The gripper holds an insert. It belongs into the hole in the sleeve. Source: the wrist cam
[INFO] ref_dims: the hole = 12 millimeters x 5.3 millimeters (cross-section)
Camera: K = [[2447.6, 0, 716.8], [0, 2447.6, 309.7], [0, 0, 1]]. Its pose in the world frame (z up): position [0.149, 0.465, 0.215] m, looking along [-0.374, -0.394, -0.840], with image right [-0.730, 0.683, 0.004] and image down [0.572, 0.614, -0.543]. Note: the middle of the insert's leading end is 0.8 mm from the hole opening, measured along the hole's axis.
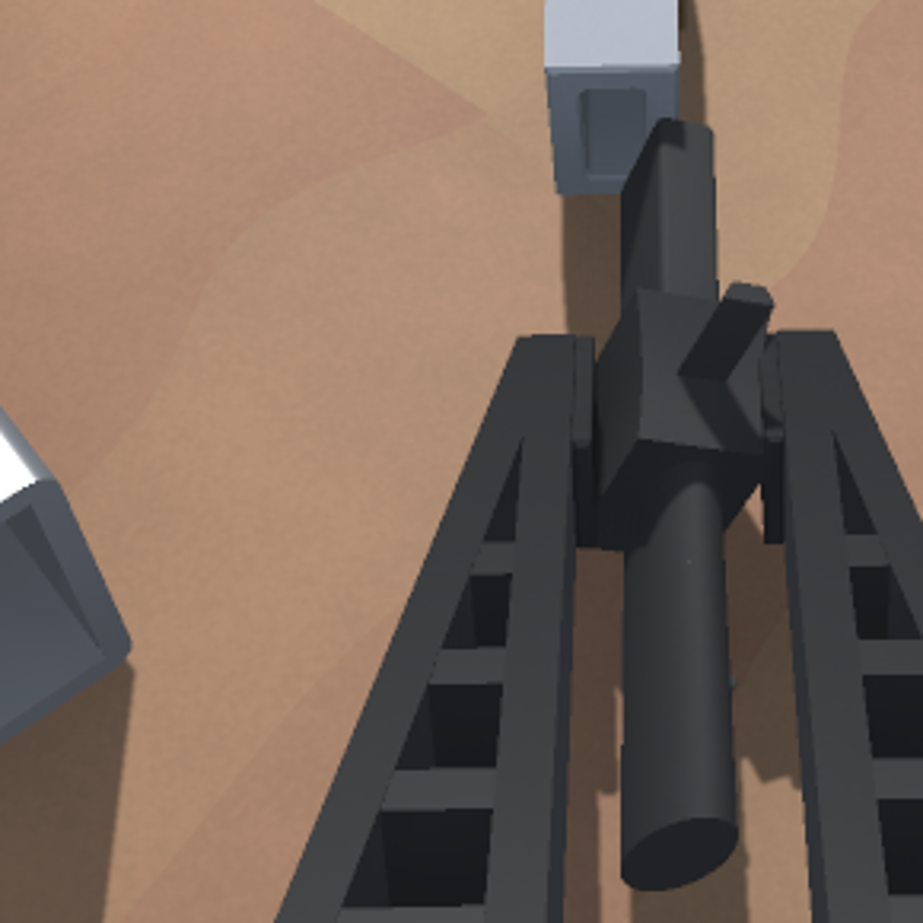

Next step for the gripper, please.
Turn the insert 18.5 deg anticlockwise, as seen from its rear end. Shift the insert 4.2 mm to the left and 2.4 mm nearer to the camera. Then guide it straight in.

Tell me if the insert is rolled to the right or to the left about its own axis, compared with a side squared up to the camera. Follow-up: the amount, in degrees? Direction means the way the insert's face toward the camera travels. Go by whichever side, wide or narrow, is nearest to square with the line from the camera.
right, 18.3 deg

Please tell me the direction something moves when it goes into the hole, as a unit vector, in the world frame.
[-0.66, -0.75, 0.00]

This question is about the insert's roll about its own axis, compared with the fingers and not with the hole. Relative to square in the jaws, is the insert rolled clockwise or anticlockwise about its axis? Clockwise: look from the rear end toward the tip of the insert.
clockwise

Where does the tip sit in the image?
(666, 159)

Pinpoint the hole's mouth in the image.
(615, 135)

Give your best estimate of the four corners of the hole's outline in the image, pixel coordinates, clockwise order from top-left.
(580, 91), (645, 90), (648, 176), (586, 178)

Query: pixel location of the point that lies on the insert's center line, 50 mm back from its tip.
(675, 708)

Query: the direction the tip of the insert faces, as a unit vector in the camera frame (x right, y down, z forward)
[-0.03, -0.84, 0.54]

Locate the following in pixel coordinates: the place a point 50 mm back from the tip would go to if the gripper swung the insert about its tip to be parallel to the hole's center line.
(680, 707)

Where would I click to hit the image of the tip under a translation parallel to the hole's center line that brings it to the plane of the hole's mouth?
(665, 151)
